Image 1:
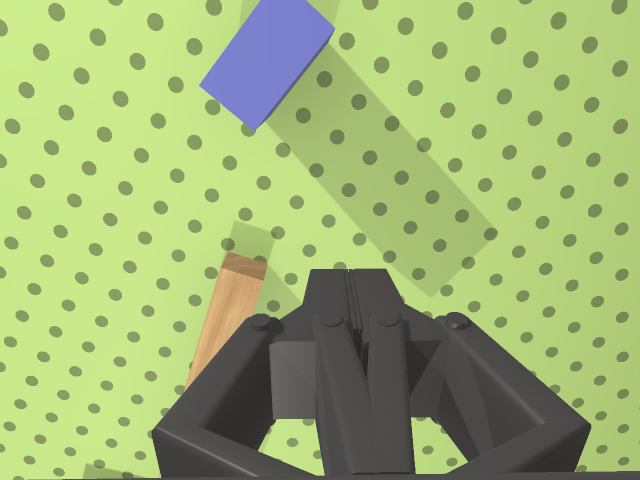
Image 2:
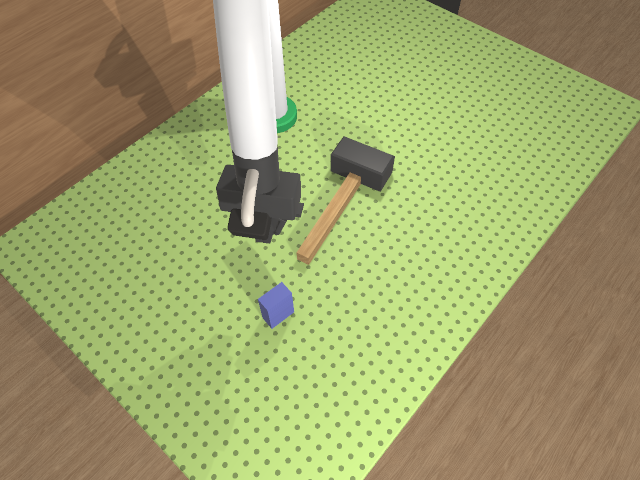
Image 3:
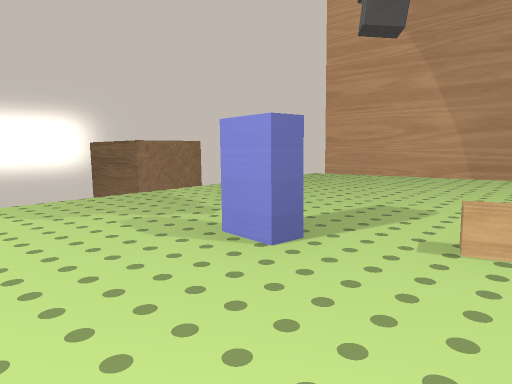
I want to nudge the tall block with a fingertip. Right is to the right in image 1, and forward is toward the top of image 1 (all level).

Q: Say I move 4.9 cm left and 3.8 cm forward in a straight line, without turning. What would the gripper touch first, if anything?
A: Nothing
